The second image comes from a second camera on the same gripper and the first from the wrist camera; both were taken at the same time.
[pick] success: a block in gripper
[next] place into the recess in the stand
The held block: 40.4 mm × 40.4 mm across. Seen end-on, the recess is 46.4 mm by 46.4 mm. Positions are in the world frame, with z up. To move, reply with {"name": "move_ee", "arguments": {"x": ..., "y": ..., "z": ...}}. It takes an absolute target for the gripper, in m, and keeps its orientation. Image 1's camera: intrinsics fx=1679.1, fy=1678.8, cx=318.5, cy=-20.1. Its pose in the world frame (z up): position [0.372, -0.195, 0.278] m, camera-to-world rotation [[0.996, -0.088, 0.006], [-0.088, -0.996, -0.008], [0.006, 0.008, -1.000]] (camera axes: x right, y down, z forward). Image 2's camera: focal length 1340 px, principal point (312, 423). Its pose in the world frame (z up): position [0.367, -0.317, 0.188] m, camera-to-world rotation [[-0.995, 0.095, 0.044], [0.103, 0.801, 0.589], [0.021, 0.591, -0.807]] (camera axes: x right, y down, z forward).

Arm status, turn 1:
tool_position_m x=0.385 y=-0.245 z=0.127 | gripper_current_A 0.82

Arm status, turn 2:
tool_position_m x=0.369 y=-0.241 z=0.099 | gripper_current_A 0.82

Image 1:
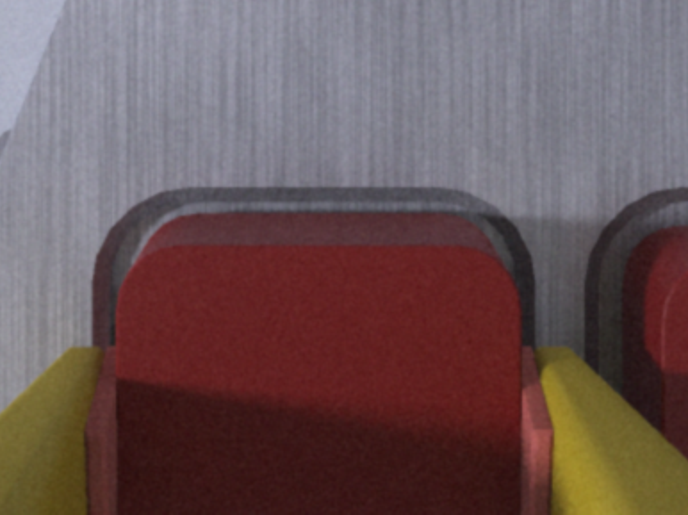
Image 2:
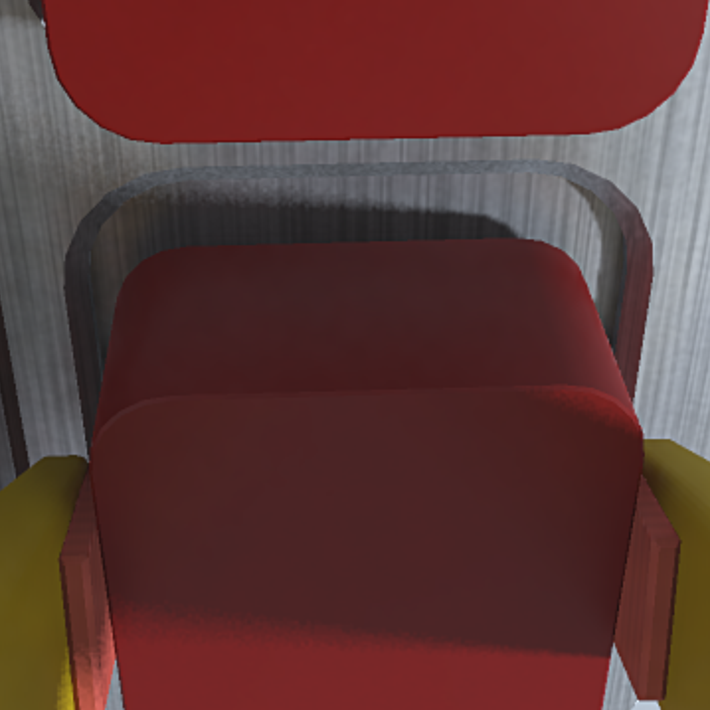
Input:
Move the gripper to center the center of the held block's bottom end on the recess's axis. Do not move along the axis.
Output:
{"name": "move_ee", "arguments": {"x": 0.368, "y": -0.243, "z": 0.099}}
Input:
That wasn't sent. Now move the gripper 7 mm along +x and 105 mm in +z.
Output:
{"name": "move_ee", "arguments": {"x": 0.376, "y": -0.241, "z": 0.204}}
